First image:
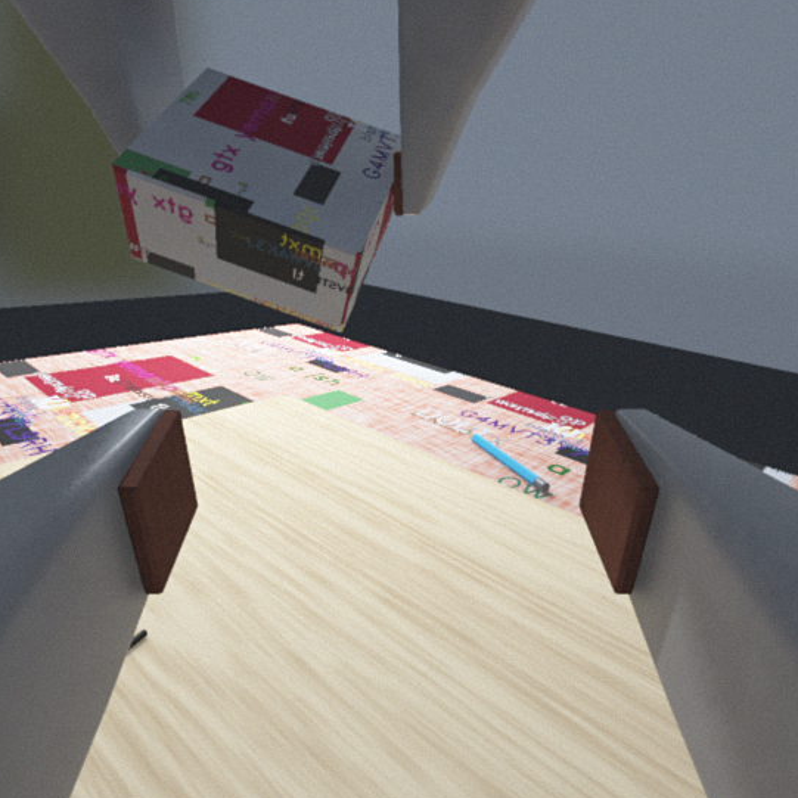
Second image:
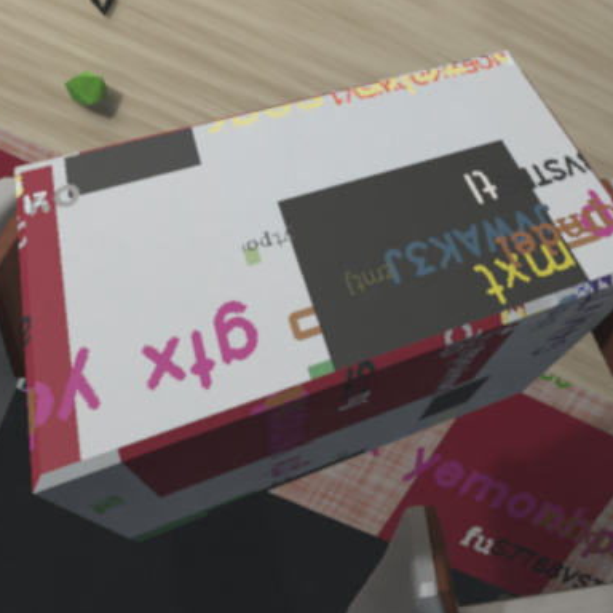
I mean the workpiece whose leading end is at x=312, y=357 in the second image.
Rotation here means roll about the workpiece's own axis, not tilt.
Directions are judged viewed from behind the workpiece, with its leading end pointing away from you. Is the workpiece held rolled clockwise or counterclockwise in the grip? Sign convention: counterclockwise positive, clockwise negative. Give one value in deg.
+19
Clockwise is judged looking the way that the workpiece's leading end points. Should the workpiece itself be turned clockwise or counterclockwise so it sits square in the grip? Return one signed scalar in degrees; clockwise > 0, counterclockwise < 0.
+19
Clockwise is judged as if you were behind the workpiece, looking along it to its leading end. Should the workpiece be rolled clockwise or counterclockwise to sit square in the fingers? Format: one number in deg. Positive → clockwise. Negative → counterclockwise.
+19
